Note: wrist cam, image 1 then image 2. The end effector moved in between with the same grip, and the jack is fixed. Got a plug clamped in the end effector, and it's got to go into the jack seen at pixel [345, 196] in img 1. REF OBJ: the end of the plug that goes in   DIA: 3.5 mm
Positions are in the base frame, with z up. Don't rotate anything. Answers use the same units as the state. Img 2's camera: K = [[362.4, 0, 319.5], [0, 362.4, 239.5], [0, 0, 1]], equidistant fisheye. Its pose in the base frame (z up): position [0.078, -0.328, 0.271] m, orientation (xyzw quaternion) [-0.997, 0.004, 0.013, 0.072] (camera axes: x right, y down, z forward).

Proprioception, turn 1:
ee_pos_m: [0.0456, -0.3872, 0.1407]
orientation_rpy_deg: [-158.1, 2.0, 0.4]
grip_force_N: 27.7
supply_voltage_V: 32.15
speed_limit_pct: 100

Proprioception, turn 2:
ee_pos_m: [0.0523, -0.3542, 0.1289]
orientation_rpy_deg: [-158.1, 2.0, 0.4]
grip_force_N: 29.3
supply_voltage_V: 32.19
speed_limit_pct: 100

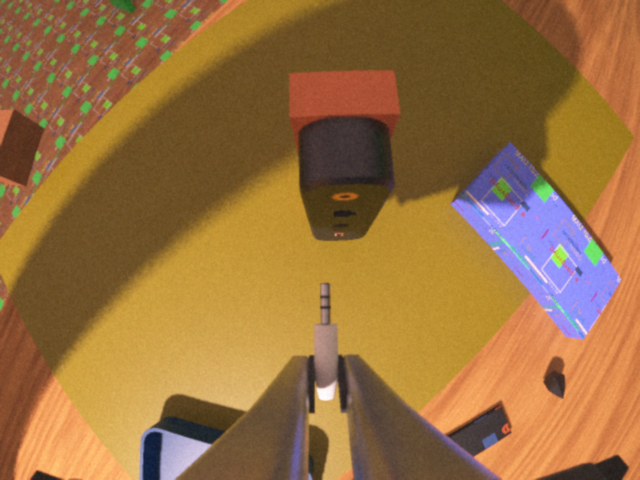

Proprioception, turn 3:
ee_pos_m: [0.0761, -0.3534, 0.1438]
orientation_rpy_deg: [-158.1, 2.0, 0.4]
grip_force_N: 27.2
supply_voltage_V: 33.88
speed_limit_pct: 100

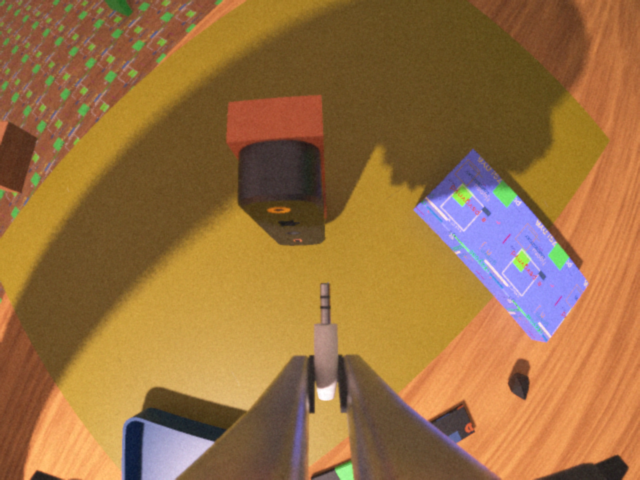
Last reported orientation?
[-158.1, 2.0, 0.4]
